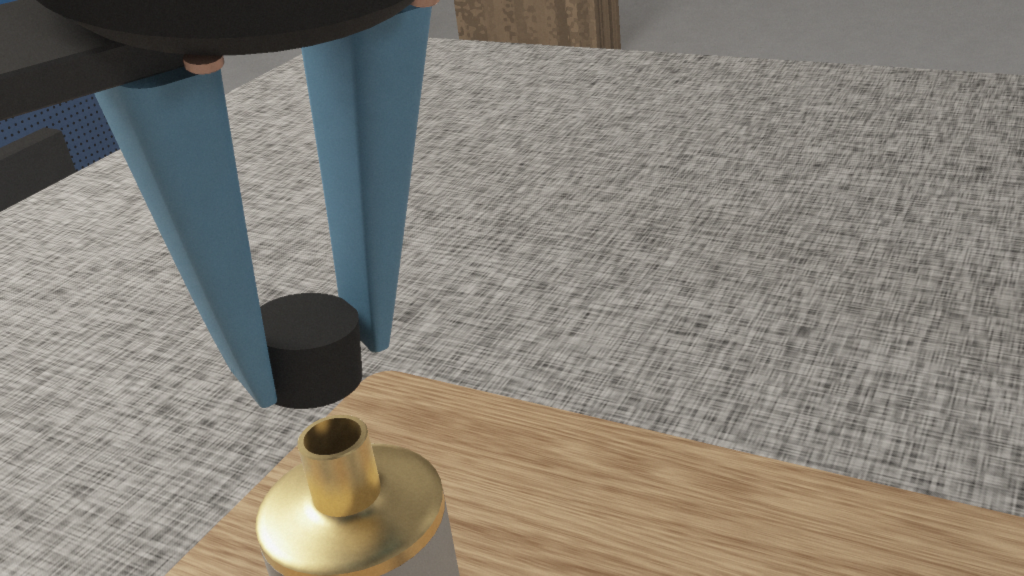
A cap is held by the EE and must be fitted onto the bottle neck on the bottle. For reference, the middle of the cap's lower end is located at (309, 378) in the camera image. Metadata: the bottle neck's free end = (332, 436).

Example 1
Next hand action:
Swing the cap's back end 7.1° left, pivoting on its leading end. Shift the cap 2 mm right and 4 mm toward the camera. Then push it straight on.
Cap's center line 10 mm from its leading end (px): (305, 336)
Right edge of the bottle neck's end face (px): (367, 426)
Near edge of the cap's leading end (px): (316, 408)
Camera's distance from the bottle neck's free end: 21.4 cm
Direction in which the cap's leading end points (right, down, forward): [-0.02, 0.87, 0.50]
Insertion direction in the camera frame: [0.10, 0.85, 0.52]
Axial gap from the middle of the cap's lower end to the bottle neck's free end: 13 mm
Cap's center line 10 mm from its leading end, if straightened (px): (298, 337)
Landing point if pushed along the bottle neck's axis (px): (322, 428)
